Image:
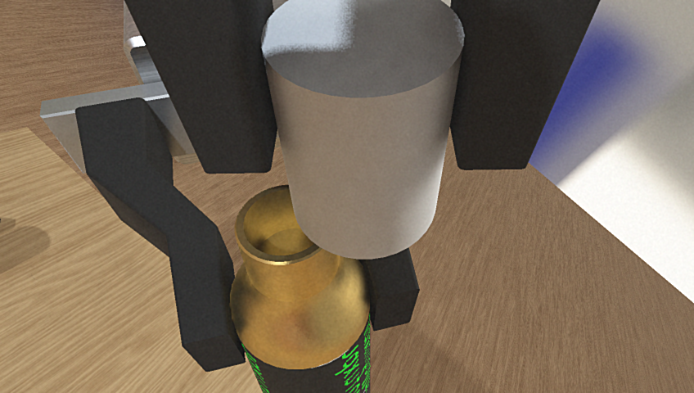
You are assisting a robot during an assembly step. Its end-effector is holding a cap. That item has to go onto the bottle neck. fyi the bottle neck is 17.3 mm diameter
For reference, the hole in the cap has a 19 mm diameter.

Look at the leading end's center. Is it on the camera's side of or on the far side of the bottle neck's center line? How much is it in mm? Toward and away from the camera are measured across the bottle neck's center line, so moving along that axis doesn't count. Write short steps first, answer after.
Leading end at [364, 198], bottle neck at [285, 220]
Gap along the axis ≈ 2.7 mm
Pushed straight on, it lands at [364, 209]
Its miss has a component of 2.8 px away from the camera
Scale that way ≈ 4.54 px/mm
Offset = 2.8 / 4.54 = 0.6 mm
Answer: Far side, 0.6 mm

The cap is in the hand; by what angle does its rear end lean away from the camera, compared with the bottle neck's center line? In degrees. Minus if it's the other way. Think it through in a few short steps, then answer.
Leading end at [364, 198]
30 mm back along its center line: [362, 46]
If it were straight, that would be at [362, 39]
The difference has a component of 6.3 px towards the camera
At about 4.54 px/mm, that's 6.3 / 4.54 = 1.4 mm
Its rear end leans asin(1.4 / 30) = 3° that way, so its leading end points away from the camera
Answer: -3

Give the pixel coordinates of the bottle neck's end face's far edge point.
[283, 183]

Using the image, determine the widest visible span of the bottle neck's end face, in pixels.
103 px

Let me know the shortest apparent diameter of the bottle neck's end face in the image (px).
79 px

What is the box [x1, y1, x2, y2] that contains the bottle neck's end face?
[234, 183, 335, 263]

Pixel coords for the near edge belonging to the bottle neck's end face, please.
[286, 263]

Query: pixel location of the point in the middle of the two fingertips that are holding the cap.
[363, 120]

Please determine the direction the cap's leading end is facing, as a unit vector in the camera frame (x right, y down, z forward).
[0.03, 0.64, 0.77]

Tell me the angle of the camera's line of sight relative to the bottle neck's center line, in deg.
39°

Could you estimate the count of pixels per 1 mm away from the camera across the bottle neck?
4.6

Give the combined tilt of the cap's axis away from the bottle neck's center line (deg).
3°
